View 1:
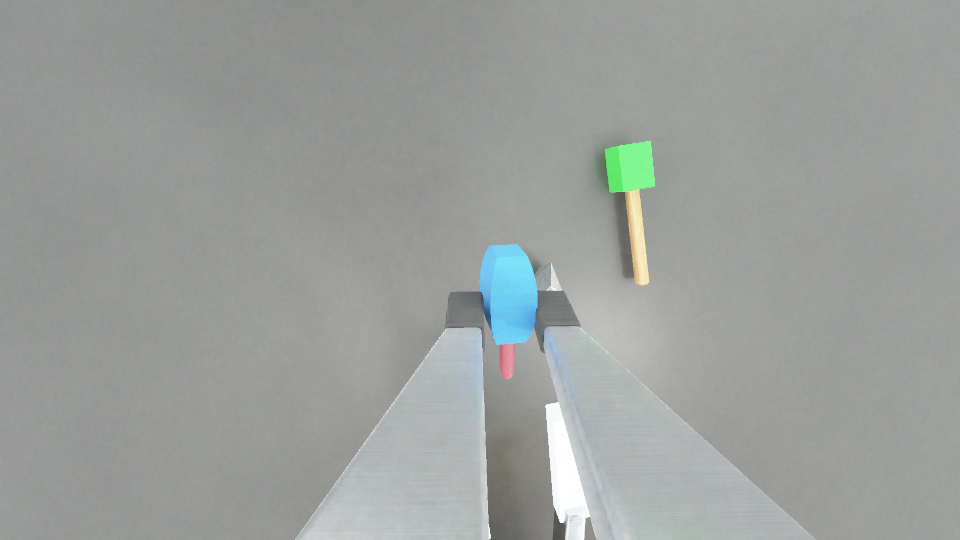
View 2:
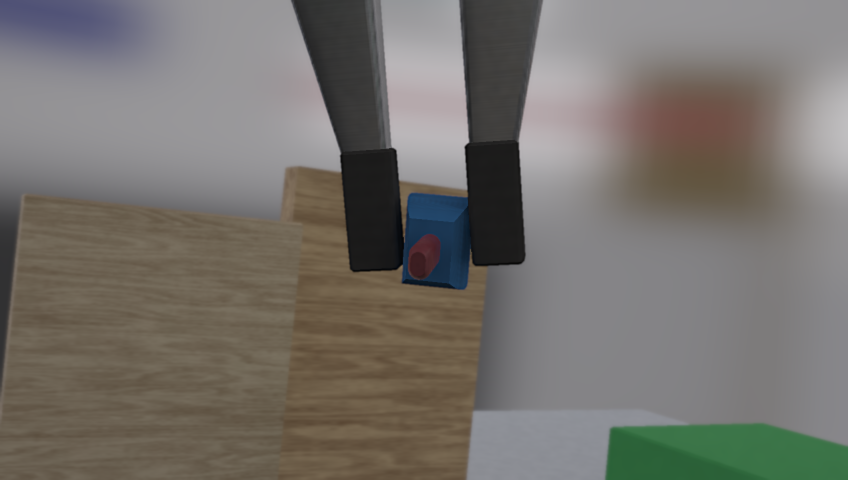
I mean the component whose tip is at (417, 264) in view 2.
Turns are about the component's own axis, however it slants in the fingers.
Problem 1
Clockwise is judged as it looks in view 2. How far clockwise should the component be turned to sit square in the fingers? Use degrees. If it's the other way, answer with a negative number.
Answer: -9
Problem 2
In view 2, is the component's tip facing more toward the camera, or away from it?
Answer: Toward
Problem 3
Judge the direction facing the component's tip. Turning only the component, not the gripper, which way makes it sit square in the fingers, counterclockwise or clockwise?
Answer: Counterclockwise
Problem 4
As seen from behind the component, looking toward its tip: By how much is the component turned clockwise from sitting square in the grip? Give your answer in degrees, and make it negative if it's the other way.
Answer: -9
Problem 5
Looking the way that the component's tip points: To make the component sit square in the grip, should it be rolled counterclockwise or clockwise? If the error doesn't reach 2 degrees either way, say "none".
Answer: Clockwise
